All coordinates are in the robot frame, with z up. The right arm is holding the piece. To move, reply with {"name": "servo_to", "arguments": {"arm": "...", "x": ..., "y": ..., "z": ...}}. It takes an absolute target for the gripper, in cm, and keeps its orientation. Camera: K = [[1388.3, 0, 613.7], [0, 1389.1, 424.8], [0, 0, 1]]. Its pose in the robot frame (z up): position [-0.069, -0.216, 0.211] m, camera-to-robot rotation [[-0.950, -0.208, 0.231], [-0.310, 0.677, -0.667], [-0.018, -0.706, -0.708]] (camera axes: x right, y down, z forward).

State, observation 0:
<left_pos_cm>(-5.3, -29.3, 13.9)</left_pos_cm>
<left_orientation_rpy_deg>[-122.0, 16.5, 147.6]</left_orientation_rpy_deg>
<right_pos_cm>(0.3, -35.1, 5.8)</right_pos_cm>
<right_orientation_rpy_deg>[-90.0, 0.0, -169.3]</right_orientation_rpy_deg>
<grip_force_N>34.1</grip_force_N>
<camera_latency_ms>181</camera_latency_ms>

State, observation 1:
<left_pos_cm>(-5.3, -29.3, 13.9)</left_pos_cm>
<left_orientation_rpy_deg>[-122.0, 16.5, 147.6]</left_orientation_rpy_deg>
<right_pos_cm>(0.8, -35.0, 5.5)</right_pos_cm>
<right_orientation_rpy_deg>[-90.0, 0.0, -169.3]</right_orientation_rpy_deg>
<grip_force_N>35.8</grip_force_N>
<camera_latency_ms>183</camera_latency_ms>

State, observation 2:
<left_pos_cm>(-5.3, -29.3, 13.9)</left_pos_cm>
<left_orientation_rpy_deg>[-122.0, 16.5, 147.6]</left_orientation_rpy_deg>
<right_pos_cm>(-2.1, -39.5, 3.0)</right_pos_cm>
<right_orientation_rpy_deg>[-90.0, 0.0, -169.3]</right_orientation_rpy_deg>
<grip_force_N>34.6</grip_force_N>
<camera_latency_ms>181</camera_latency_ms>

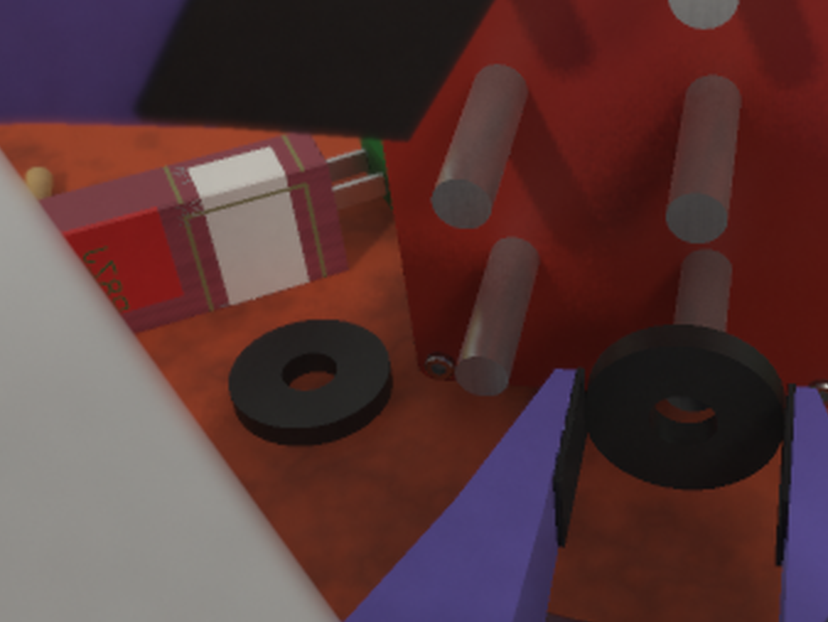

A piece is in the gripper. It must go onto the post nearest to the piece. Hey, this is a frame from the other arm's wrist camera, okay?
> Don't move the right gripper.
{"name": "servo_to", "arguments": {"arm": "right", "x": -2.1, "y": -39.5, "z": 3.0}}
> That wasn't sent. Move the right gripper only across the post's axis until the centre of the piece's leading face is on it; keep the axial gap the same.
{"name": "servo_to", "arguments": {"arm": "right", "x": -2.2, "y": -39.5, "z": 3.0}}
